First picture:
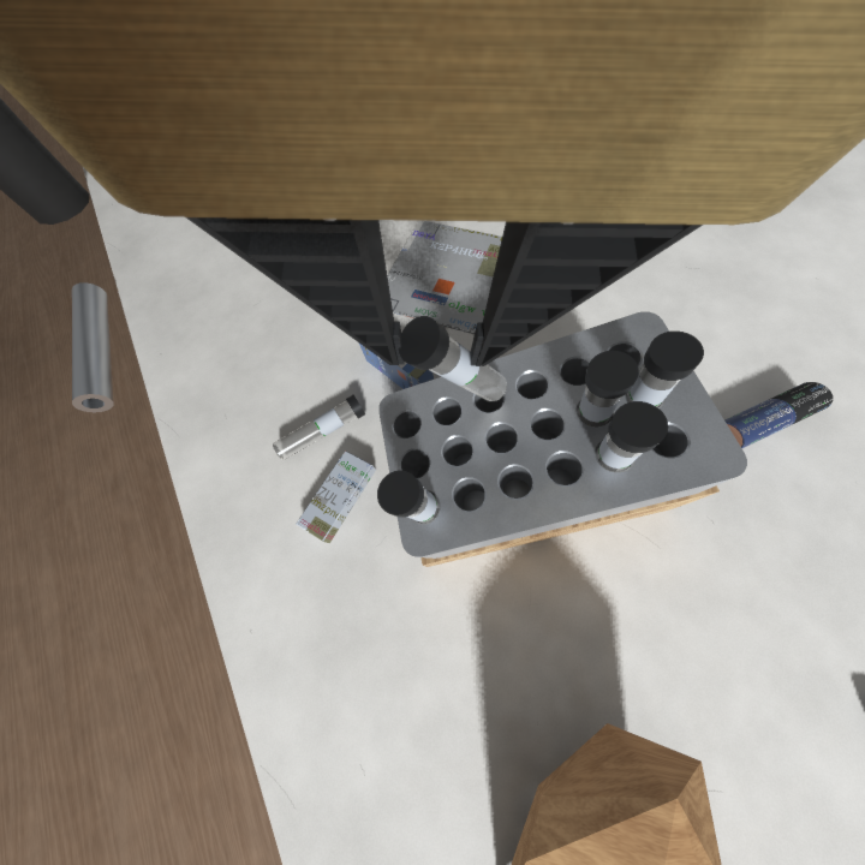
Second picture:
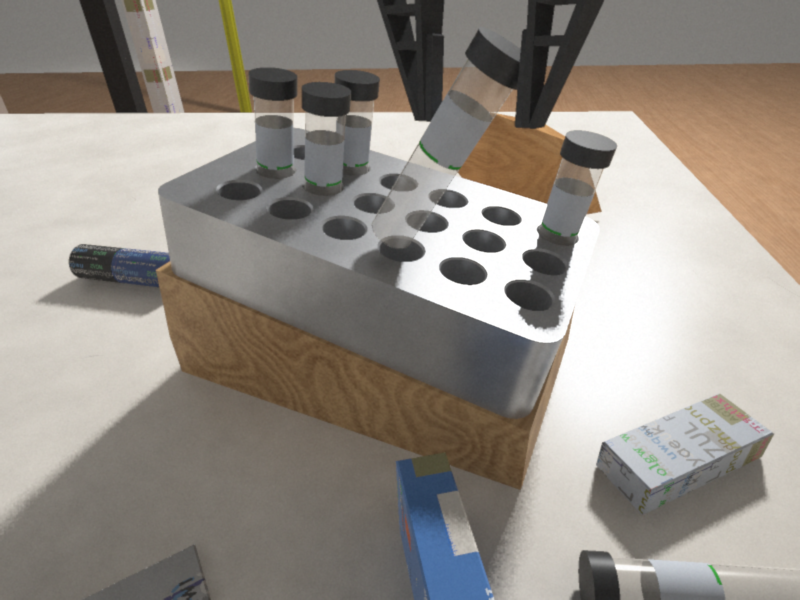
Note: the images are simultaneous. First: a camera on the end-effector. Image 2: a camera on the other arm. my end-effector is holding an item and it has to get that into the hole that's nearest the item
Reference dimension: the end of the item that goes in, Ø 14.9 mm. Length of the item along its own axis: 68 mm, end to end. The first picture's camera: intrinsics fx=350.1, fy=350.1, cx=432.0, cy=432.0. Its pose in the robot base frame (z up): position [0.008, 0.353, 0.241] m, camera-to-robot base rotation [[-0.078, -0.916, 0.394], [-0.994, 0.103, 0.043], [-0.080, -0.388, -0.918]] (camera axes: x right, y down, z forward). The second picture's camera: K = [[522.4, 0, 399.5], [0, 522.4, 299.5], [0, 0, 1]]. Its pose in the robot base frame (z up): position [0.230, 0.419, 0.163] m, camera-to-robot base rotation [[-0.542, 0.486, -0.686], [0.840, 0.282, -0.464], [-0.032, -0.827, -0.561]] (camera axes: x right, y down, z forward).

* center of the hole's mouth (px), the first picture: (488, 398)
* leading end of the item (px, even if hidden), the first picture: (494, 387)
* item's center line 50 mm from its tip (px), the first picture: (444, 356)
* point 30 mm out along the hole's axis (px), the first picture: (482, 369)
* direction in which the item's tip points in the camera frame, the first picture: [0.54, 0.14, 0.83]
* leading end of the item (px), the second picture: (389, 234)
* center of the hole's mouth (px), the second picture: (401, 248)
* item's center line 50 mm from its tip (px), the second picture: (469, 107)
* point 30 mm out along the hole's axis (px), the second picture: (413, 168)
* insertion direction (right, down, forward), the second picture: [-0.12, 0.78, 0.61]
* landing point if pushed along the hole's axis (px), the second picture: (388, 247)
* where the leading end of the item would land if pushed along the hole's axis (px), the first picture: (494, 392)
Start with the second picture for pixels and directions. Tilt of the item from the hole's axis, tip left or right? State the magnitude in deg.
left, 21°
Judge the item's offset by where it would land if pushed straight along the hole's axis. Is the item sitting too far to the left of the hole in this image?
Yes
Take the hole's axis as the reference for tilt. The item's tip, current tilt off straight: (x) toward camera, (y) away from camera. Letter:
y
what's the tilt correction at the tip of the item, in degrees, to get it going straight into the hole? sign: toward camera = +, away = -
+3°
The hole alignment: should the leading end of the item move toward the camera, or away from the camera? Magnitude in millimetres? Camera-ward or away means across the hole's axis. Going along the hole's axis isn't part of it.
away, 0.8 mm
